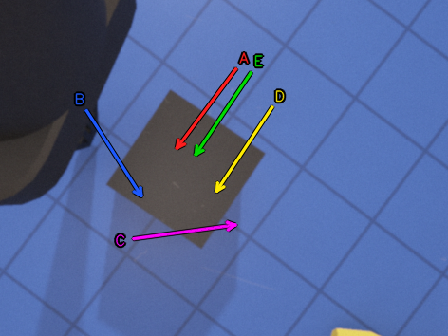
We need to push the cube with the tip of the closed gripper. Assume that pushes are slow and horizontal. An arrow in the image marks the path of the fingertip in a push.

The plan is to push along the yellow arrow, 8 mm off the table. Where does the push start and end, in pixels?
From (272, 107) to (216, 191)

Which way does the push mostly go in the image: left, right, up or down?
down

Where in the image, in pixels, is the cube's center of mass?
(182, 173)

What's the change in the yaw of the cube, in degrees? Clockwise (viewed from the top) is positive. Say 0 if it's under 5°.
41
